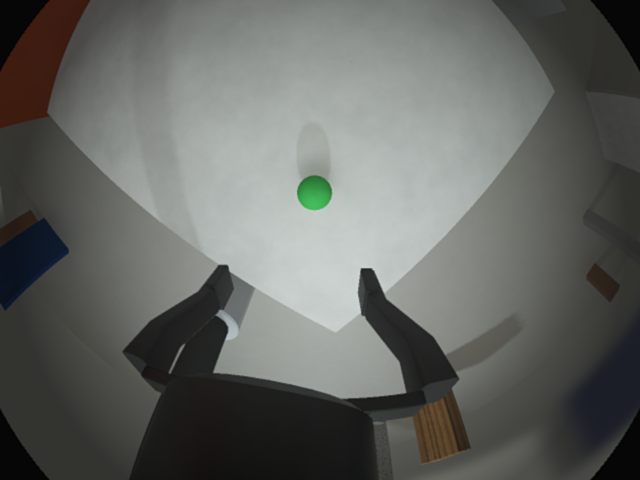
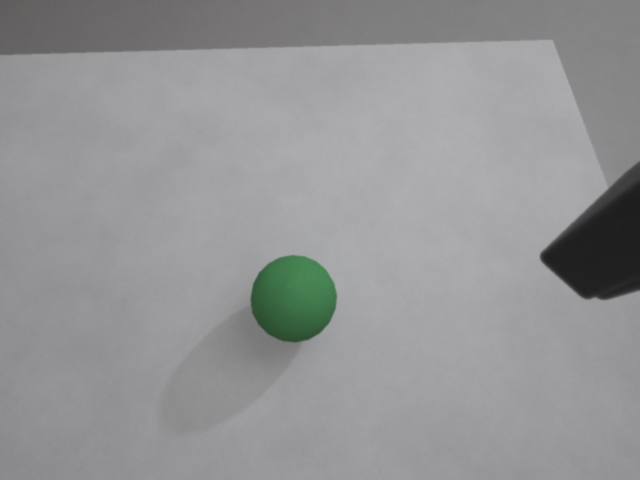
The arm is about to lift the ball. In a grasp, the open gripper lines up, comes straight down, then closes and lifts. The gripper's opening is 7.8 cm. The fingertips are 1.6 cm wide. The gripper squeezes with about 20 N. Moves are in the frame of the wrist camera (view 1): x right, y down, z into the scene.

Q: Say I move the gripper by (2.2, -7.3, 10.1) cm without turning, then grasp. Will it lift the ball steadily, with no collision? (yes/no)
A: yes
